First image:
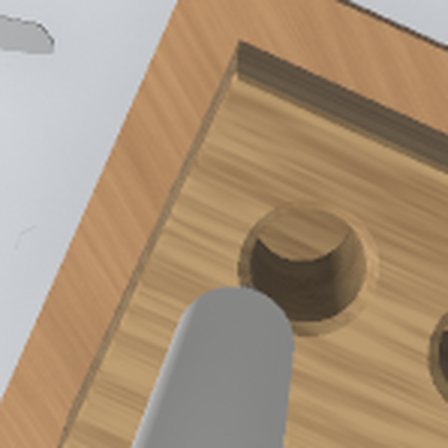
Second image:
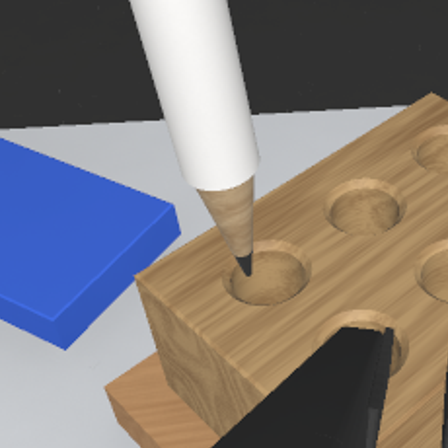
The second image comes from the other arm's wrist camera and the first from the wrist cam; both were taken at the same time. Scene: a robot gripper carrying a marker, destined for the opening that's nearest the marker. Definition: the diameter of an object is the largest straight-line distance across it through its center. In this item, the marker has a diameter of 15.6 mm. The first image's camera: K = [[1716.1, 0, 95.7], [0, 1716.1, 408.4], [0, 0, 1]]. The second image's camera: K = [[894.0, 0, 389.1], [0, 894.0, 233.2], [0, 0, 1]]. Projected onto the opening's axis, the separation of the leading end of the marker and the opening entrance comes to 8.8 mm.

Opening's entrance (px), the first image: [308, 269]
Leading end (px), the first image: [247, 289]
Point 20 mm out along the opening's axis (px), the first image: [311, 302]
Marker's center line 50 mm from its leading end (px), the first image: [225, 380]
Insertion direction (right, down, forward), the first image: [0.09, -0.31, 0.95]
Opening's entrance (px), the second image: [266, 271]
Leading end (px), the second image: [248, 273]
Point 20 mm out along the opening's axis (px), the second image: [257, 210]
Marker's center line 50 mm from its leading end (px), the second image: [202, 94]
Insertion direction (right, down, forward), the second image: [0.01, 0.72, 0.70]
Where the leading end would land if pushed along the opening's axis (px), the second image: [253, 300]
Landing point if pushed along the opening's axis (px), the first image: [247, 275]
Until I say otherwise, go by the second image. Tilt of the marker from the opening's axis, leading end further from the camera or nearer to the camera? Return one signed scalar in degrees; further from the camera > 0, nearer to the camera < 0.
1
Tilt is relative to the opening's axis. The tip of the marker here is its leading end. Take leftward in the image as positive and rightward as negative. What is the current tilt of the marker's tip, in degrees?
-3°
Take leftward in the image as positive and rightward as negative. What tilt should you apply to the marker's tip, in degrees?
3°
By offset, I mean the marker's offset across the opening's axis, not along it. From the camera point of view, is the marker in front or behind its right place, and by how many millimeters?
In front, 8 mm
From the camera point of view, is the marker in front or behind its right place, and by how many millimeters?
In front, 8 mm
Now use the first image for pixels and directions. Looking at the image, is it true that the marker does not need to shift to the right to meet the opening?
No
